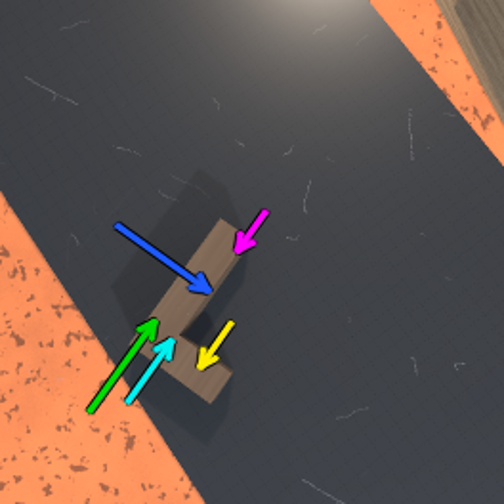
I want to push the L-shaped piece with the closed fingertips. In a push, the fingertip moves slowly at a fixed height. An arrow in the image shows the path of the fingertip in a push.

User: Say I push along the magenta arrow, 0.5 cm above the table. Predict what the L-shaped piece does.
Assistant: It slides along with almost no turn.
